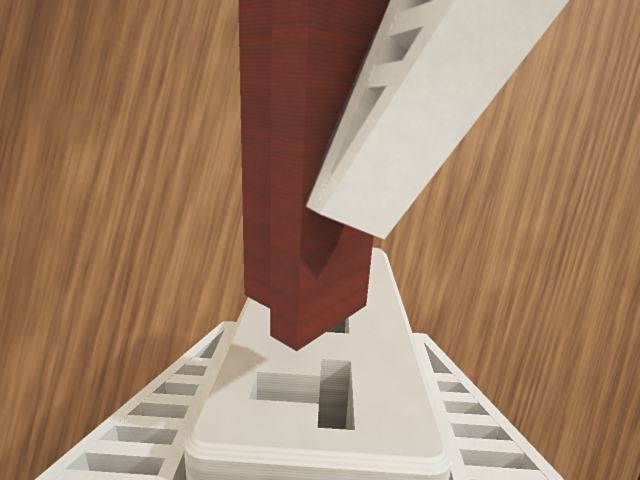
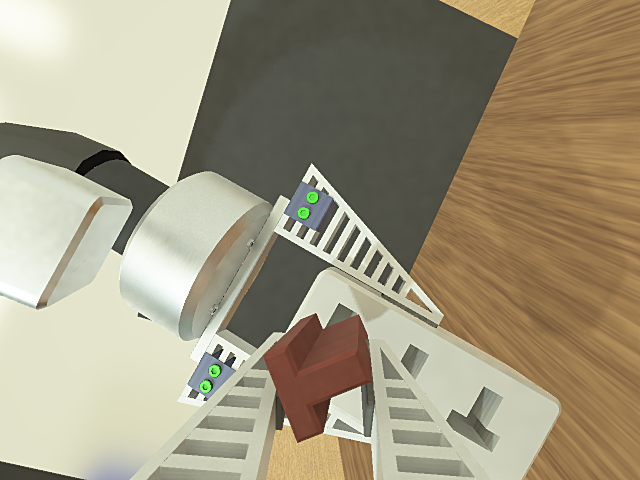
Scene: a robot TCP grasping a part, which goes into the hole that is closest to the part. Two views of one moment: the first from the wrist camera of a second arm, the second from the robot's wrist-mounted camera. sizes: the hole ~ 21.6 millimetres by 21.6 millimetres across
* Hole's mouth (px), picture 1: (302,388)
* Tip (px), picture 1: (294,310)
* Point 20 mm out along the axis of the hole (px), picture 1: (306,305)
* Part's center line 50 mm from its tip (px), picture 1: (302,31)
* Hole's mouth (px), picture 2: (335,330)
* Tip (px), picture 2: (337,334)
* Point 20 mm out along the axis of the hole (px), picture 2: (334,340)
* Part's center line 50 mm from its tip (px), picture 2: (325,370)
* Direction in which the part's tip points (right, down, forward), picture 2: [0.10, 0.06, 0.99]
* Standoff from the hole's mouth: 19 mm
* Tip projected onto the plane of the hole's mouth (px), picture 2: (338,325)
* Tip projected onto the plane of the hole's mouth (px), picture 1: (291,387)
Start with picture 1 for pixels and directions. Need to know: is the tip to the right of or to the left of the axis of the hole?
Left
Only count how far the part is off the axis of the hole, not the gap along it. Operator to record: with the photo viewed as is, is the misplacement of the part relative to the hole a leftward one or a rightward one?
Leftward
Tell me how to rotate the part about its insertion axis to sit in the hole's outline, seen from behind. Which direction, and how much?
Counterclockwise, 37 degrees
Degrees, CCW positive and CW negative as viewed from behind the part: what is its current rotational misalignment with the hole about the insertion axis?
-37°
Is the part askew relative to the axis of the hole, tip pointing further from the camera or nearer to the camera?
Further
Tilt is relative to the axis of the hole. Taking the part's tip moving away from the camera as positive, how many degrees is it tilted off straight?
2°
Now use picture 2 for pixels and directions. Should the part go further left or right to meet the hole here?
left
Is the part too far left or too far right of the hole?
right
